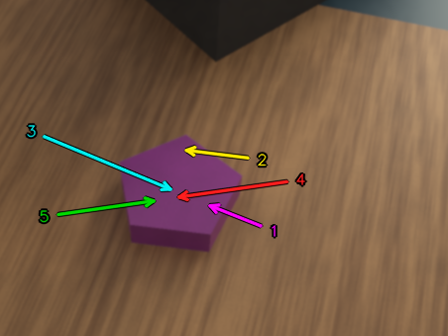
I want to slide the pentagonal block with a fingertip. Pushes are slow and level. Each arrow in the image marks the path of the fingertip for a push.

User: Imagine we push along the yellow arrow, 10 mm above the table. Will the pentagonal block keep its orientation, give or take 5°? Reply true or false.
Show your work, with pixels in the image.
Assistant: The push goes from (247, 157) to (186, 150).
In the image, it goes mostly left.
The center of mass is at (177, 194).
The push's line passes above the center of mass.
Pushing left, above the center of mass, turns it counterclockwise.
Answer: false
